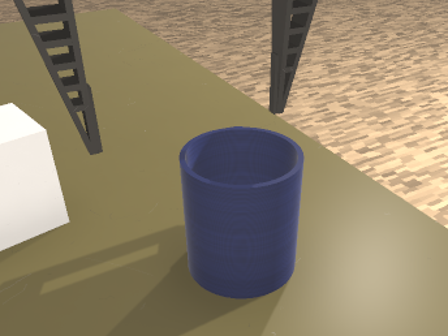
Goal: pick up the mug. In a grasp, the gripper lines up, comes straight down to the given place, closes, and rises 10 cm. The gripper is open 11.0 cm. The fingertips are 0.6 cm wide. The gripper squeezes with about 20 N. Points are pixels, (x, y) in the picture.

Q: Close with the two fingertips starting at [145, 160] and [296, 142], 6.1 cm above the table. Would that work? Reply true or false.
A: true
